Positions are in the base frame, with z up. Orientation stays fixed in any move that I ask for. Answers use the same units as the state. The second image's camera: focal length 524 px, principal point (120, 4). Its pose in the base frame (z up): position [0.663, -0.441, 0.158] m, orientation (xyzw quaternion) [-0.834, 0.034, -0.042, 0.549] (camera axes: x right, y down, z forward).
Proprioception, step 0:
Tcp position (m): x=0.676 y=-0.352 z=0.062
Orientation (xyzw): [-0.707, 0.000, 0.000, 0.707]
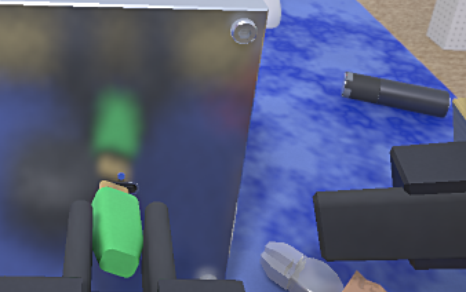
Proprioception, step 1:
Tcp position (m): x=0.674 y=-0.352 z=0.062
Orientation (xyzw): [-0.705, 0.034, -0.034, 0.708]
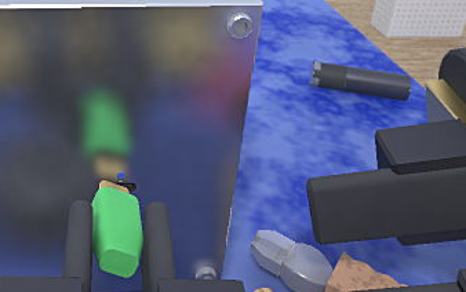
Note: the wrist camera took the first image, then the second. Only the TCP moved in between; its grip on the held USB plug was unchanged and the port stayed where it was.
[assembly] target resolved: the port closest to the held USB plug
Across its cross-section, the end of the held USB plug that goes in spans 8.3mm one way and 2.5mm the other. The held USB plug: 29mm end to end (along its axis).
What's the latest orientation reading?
[-0.705, 0.034, -0.034, 0.708]
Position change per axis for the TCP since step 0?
x=-0.002 y=0.000 z=0.000
